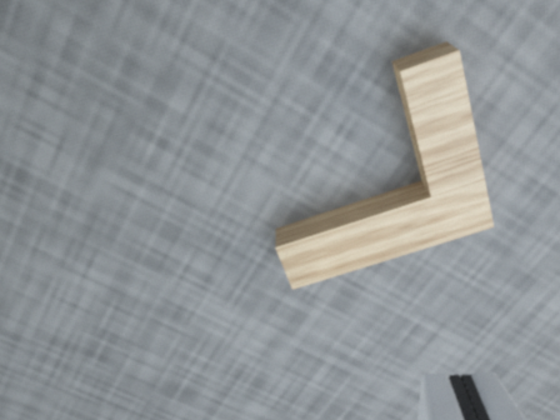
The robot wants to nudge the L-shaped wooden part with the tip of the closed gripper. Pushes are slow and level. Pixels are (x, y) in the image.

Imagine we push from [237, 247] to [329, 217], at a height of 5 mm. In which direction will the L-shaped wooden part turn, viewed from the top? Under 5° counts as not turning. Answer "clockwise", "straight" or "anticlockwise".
straight
